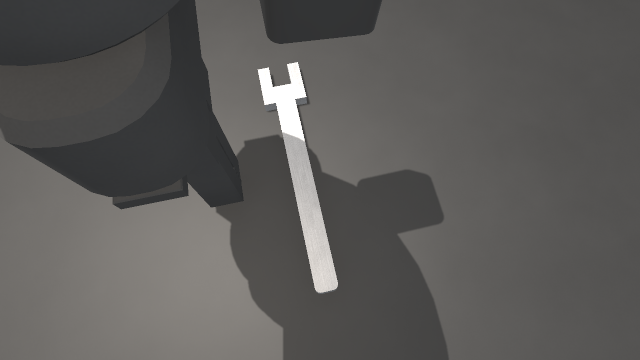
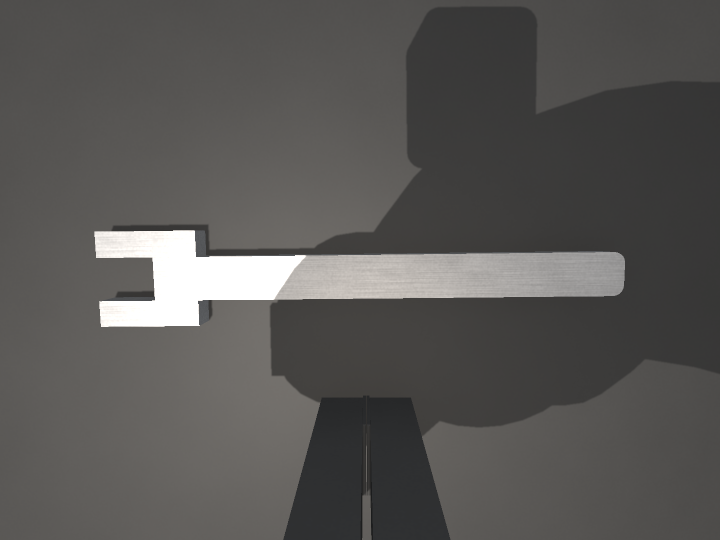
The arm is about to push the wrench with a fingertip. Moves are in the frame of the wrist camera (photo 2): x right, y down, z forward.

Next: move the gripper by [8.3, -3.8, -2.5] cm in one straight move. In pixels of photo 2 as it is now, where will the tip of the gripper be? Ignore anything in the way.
[686, 318]

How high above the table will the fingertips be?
2.5 cm

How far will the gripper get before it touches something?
All the way
